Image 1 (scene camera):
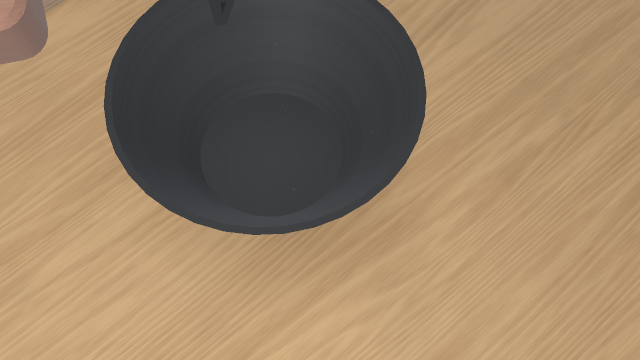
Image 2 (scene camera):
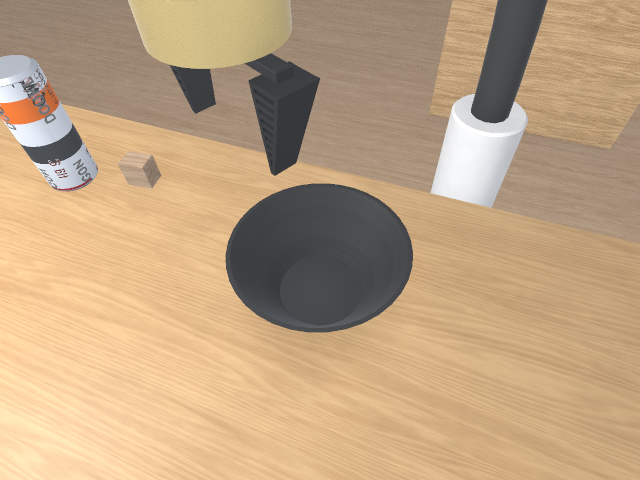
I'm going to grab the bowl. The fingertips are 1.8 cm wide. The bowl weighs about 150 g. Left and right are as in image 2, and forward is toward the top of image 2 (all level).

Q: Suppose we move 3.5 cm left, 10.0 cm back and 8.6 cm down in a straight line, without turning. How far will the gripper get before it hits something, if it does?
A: All the way
